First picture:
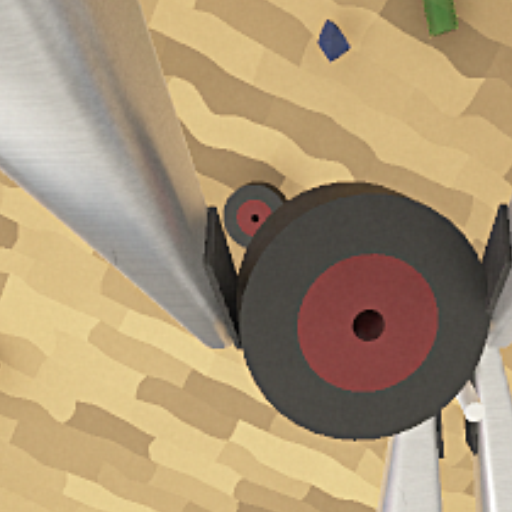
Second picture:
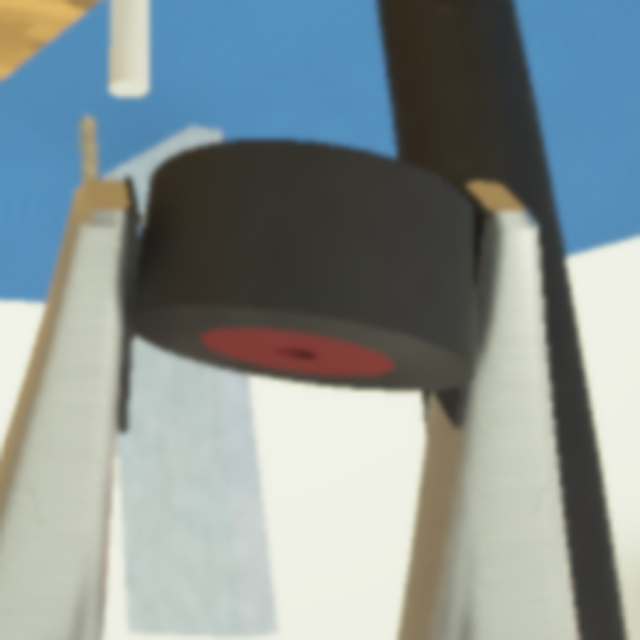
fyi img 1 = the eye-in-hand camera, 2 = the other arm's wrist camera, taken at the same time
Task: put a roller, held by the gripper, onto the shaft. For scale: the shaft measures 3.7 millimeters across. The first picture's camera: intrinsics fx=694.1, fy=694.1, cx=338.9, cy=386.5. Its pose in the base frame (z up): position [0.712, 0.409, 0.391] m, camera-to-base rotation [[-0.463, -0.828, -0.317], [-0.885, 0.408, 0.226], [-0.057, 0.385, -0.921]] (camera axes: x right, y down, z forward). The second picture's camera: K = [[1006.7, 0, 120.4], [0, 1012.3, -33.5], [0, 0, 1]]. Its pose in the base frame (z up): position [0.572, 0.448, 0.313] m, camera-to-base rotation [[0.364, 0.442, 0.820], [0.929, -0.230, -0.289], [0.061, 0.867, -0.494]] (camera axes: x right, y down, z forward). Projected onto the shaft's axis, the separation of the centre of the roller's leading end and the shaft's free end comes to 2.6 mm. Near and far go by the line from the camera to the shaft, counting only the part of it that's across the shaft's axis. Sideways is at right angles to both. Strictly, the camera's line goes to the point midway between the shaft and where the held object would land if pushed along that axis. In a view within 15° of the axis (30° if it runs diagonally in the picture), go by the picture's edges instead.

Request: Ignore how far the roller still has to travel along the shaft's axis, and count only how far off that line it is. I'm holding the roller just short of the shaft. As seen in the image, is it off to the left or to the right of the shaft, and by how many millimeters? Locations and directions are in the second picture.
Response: To the right, 18 mm

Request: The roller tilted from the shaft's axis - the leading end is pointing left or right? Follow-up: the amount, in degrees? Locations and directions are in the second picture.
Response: 8.0 degrees right

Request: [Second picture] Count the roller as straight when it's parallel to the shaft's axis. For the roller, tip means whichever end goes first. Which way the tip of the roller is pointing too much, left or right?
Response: It points too much to the right.

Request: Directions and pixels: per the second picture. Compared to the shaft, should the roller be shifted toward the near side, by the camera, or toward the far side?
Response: Toward the near side, 27 mm.

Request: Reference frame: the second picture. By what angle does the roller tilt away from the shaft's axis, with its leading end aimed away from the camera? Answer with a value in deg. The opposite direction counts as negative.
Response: 1.8
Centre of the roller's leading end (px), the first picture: (347, 295)
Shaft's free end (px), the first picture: (475, 412)
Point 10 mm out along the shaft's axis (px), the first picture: (487, 436)
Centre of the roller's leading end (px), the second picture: (306, 197)
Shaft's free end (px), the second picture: (128, 89)
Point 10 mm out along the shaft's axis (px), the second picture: (126, 191)
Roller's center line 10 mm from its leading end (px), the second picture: (300, 285)
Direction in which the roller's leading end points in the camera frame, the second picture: [0.16, -0.85, 0.50]
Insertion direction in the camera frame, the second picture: [0.02, -0.87, 0.49]
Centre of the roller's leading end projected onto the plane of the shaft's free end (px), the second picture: (305, 176)
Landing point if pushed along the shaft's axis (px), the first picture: (346, 291)
